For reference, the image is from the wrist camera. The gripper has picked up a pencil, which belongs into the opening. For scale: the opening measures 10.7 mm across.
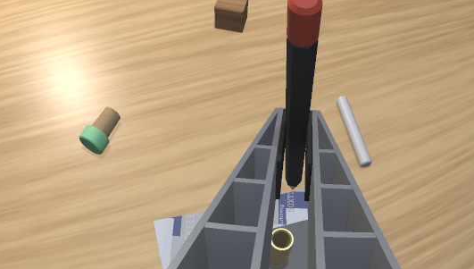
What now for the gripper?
Tilt the pencil's upper end 3° right and 8° away from the camera, pivoting on its lower end. Shift the pencil 0.13 cm right. Then guide it straight in.
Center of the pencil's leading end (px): (292,189)
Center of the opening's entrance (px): (281,239)
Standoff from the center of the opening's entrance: 7.51 cm
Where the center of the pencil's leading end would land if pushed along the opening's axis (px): (279,238)
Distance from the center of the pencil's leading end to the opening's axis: 0.13 cm
